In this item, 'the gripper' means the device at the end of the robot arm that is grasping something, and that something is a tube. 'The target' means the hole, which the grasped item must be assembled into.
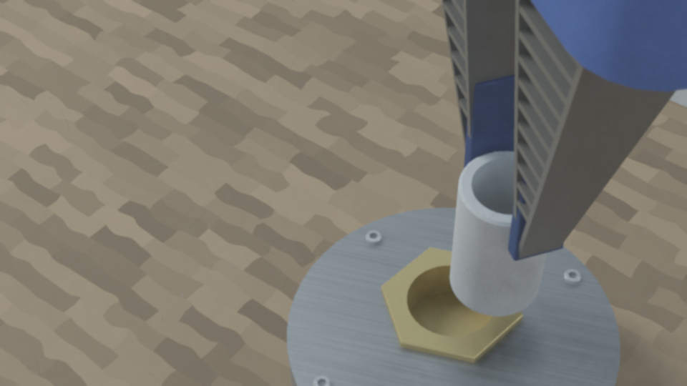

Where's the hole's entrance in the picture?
(451, 299)

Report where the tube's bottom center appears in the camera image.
(494, 278)

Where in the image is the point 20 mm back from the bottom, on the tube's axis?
(499, 243)

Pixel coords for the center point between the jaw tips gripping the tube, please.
(511, 207)

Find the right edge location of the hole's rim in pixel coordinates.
(496, 304)

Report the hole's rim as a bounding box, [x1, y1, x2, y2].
[407, 265, 496, 336]

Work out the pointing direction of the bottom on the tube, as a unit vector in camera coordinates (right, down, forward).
[0.02, 0.64, 0.77]

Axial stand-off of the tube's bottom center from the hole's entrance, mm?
17.5 mm

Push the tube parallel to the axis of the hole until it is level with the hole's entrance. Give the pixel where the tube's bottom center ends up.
(491, 309)

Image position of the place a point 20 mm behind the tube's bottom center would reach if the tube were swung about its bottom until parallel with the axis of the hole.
(499, 241)

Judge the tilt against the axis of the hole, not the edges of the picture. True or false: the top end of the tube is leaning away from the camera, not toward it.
False

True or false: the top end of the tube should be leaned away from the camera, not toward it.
True

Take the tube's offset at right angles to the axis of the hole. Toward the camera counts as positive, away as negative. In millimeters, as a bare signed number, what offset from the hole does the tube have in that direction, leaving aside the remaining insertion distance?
2.2

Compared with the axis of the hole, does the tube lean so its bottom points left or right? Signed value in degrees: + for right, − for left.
-1
